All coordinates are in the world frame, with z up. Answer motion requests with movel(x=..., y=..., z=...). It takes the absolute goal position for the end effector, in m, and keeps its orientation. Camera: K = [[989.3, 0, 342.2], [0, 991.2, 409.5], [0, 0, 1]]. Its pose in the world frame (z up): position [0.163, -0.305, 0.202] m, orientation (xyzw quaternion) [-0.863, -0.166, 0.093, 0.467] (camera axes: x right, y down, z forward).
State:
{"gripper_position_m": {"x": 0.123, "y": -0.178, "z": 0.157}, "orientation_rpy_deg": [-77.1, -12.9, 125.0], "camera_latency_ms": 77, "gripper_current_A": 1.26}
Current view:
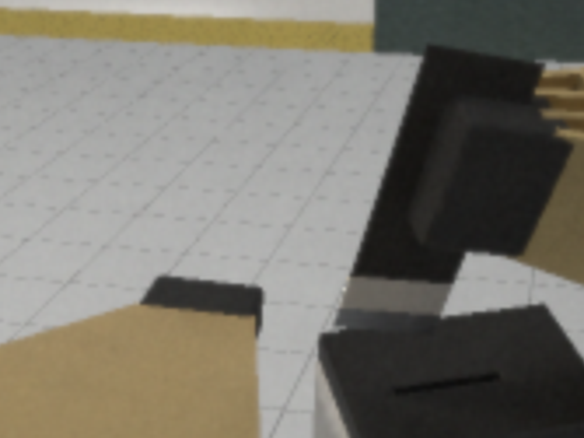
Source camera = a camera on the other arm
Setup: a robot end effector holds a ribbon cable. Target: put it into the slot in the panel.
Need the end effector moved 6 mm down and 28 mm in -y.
movel(x=0.123, y=-0.206, z=0.151)
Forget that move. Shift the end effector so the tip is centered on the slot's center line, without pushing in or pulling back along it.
movel(x=0.134, y=-0.175, z=0.156)
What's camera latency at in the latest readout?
77 ms
